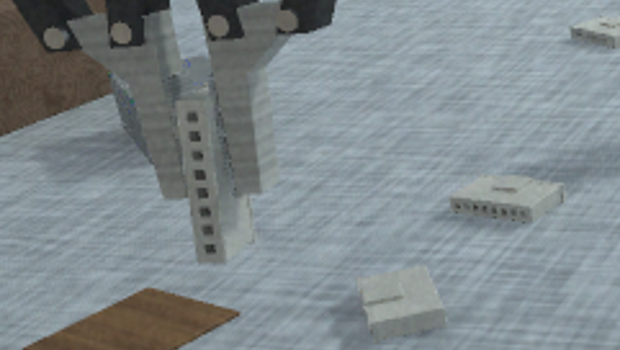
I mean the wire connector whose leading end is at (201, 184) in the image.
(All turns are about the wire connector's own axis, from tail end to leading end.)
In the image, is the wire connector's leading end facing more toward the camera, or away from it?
Toward
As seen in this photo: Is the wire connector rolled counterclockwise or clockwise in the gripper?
Clockwise
